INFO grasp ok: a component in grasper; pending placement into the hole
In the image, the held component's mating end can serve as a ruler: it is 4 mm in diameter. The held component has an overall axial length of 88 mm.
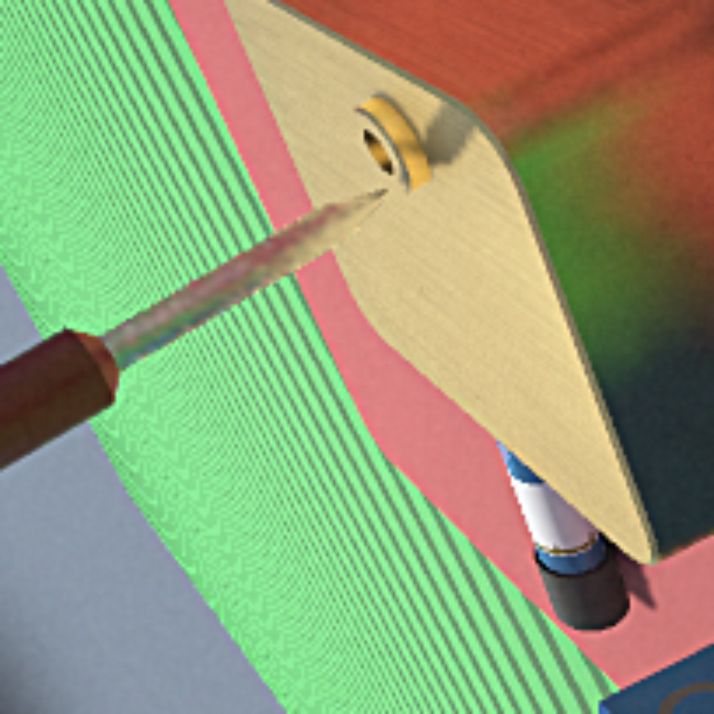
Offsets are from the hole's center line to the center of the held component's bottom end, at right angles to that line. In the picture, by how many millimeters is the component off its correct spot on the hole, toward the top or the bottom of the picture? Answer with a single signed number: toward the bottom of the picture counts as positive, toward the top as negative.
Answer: +4 mm
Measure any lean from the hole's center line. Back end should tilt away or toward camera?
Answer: away
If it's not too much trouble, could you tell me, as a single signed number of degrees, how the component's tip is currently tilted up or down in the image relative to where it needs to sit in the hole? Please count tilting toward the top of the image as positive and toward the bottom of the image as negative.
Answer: +2°
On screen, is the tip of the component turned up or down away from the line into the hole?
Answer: up
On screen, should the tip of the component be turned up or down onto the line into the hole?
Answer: down
